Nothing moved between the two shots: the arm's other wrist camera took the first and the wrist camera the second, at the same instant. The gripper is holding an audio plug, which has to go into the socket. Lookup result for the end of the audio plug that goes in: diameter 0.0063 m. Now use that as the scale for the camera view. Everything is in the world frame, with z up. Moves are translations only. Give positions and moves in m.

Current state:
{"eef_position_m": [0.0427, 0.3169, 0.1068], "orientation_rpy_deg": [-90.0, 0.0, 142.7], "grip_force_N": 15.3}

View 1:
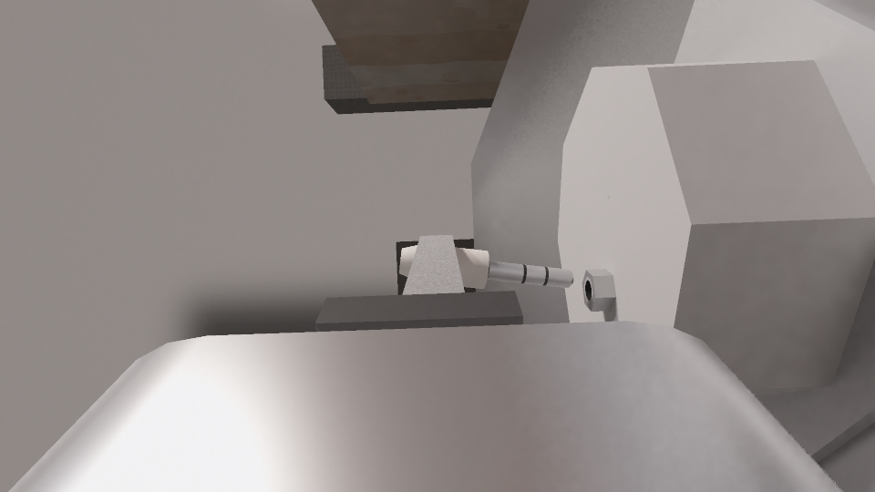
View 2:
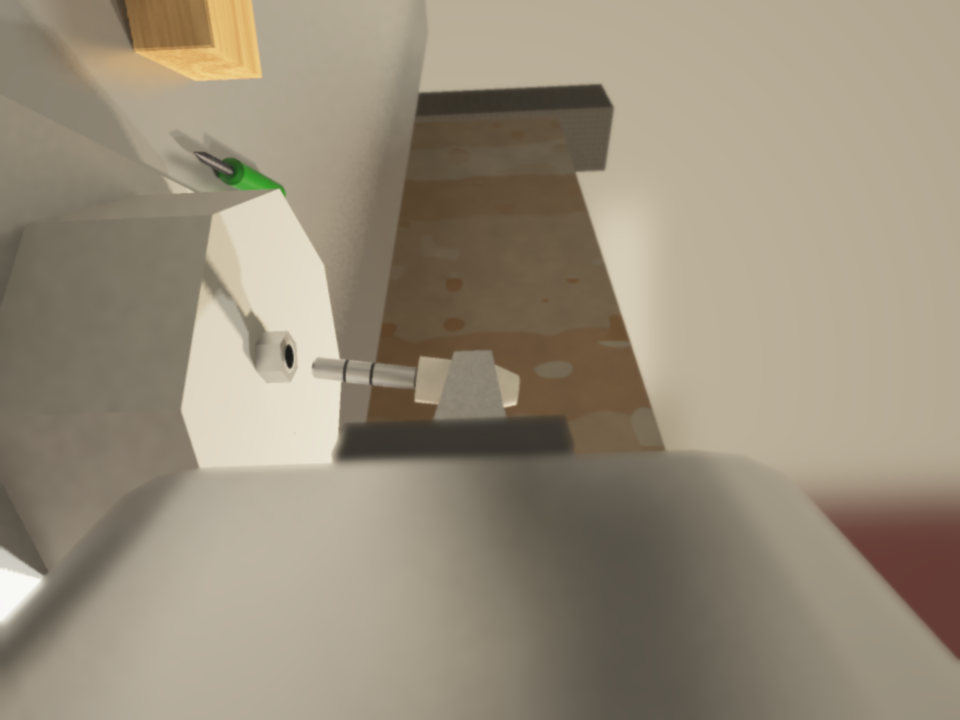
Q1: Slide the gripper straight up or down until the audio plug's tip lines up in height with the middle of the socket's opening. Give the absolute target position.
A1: [0.0427, 0.3169, 0.1009]
